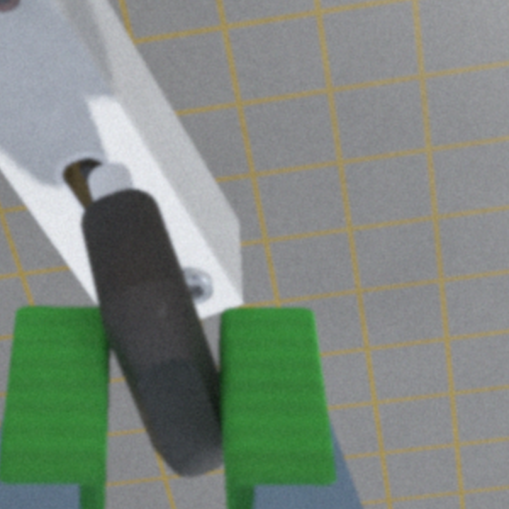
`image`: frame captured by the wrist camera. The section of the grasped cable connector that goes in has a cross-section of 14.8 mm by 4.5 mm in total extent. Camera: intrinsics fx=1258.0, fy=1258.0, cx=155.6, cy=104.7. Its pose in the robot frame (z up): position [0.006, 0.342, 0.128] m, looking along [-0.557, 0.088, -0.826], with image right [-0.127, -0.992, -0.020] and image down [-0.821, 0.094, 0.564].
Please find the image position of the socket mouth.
(108, 209)

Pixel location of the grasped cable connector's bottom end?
(126, 219)

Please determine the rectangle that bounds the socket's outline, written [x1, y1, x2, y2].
[62, 157, 152, 258]

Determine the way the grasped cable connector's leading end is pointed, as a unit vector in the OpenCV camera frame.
[-0.17, -0.45, 0.88]

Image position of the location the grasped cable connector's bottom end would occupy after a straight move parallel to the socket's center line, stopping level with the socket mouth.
(129, 169)

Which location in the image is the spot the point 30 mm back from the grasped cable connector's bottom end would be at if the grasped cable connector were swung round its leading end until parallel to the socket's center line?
(112, 440)

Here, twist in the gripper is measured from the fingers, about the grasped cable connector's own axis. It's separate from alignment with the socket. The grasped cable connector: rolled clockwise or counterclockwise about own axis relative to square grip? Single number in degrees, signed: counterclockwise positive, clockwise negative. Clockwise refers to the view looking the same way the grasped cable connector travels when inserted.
18

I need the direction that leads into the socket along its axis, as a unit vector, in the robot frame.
[0.00, 0.00, -1.00]

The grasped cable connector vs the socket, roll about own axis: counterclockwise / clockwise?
Clockwise

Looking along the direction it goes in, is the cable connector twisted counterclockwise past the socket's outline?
No.

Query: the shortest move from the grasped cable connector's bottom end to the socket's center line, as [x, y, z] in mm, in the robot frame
[-5.5, 3.2, 0.0]

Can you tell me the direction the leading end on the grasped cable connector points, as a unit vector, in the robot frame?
[-0.10, 0.21, -0.97]

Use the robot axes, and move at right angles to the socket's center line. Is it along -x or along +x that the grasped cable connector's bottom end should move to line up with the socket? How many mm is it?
-x, 5.5 mm

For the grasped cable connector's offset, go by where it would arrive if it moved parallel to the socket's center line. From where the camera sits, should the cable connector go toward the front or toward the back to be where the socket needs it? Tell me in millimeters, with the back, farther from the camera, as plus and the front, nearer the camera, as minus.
+6.0 mm

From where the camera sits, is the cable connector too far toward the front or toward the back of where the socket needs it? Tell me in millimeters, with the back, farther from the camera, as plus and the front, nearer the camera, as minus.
-6.0 mm

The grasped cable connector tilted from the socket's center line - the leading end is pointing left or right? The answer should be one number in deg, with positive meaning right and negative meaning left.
-10

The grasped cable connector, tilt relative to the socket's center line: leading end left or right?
Left

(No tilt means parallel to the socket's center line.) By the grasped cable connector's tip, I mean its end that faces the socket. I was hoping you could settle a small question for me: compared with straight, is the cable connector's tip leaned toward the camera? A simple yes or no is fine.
No

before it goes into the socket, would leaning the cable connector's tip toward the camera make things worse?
no

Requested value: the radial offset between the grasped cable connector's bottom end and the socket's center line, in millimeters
6.4 mm
